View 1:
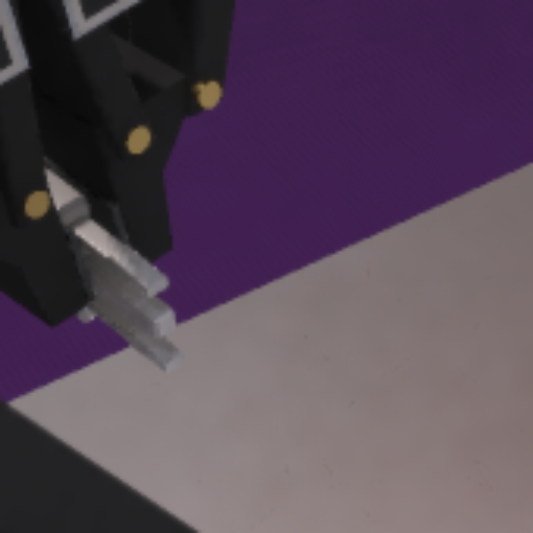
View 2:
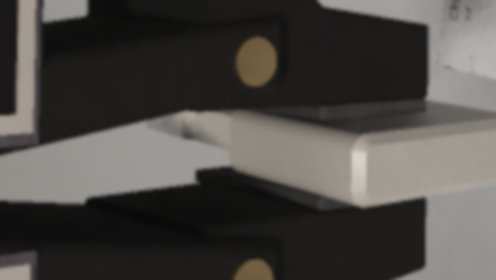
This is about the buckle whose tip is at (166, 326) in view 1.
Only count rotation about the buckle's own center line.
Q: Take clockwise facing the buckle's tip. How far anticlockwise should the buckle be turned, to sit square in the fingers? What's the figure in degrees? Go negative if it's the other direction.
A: 2
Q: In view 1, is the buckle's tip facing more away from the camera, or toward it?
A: toward
